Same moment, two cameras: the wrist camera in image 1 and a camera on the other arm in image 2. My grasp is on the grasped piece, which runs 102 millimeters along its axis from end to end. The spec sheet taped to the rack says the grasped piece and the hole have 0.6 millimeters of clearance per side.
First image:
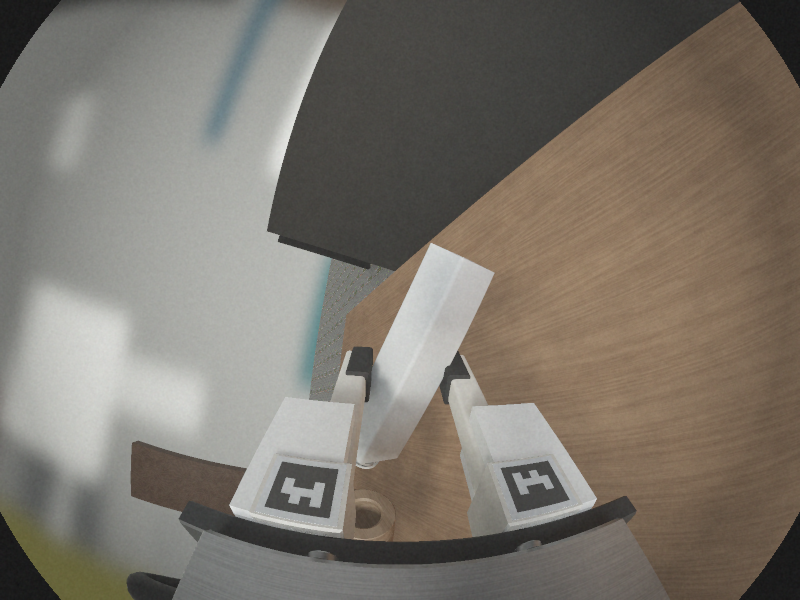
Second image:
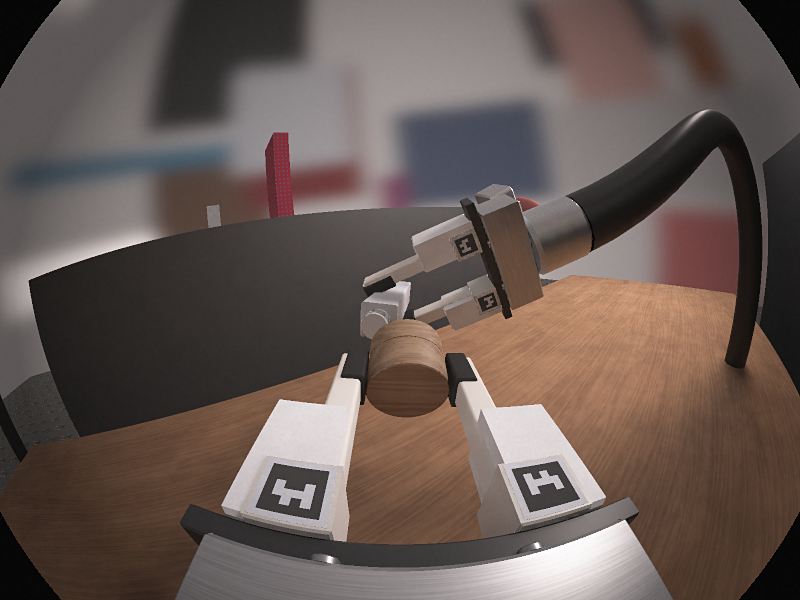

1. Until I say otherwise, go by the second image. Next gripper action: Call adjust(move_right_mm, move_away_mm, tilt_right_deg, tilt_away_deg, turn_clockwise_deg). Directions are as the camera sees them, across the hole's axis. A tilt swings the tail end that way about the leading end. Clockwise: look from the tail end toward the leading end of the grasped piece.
adjust(16.1, -7.7, -9, -18, 0)
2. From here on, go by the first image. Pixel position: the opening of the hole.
[363, 513]
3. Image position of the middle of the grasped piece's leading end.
[362, 457]
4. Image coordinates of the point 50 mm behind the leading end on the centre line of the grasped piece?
[404, 378]
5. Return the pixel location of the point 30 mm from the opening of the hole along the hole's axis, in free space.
[361, 479]
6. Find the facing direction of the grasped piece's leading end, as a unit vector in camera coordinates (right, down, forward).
[-0.39, 0.89, 0.24]
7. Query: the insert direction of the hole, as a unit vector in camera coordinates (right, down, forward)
[-0.06, 0.96, 0.28]
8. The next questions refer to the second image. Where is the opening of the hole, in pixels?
[406, 347]
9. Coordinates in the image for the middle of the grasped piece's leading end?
[374, 326]
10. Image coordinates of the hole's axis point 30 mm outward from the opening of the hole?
[404, 311]
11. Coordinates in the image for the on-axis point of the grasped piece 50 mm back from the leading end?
[389, 305]
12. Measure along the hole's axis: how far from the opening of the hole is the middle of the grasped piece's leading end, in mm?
25 mm
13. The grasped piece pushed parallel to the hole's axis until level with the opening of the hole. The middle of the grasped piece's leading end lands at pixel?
[370, 358]
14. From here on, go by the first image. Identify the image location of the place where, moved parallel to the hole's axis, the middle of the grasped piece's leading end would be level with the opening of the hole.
[363, 486]
